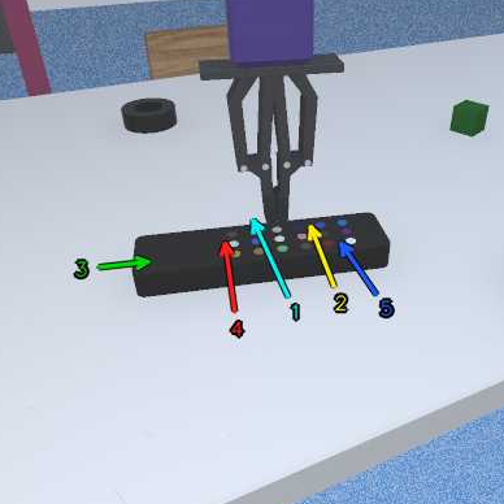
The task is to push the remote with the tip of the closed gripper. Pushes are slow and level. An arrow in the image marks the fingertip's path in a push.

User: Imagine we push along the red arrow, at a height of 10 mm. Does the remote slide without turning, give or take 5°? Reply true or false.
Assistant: false
